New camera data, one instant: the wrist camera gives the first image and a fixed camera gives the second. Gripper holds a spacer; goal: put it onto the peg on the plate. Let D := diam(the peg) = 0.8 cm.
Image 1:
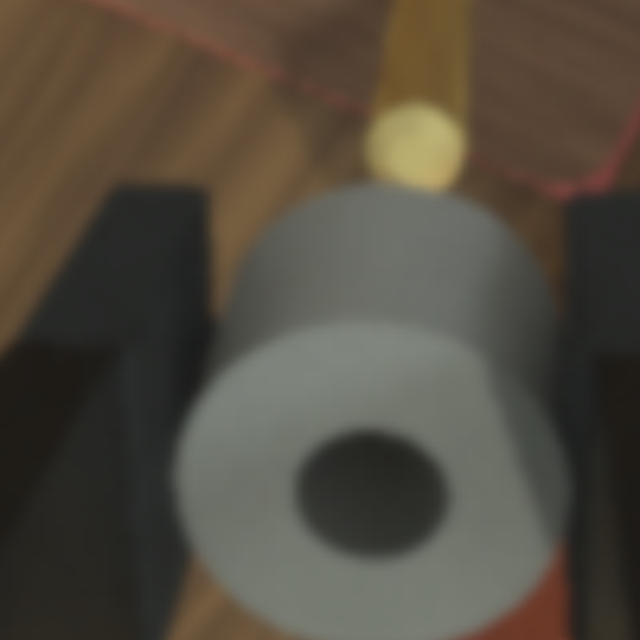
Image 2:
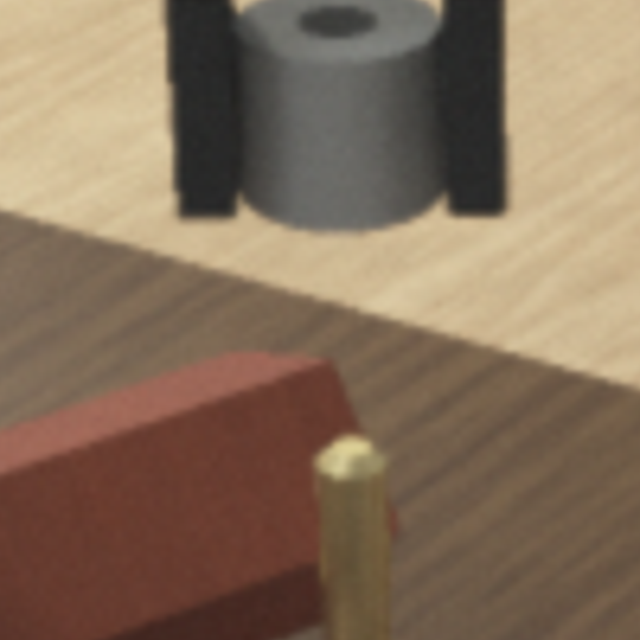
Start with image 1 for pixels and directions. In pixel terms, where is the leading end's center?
(391, 336)
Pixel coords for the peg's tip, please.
(413, 159)
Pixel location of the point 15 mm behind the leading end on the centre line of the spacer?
(377, 451)
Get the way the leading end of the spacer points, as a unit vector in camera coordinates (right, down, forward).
[0.01, -0.29, 0.96]
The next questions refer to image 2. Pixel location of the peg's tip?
(351, 447)
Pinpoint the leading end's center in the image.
(343, 192)
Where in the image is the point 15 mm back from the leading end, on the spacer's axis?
(338, 65)
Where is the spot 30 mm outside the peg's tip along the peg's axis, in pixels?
(343, 206)
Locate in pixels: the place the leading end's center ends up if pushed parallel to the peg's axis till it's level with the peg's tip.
(351, 447)
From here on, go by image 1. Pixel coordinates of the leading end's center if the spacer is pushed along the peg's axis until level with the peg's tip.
(413, 159)
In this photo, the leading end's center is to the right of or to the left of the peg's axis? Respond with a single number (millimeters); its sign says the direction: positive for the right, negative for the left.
0.0
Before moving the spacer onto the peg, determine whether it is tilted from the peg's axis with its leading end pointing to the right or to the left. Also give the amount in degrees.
0°
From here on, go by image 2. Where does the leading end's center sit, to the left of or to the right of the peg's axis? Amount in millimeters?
0.0 mm
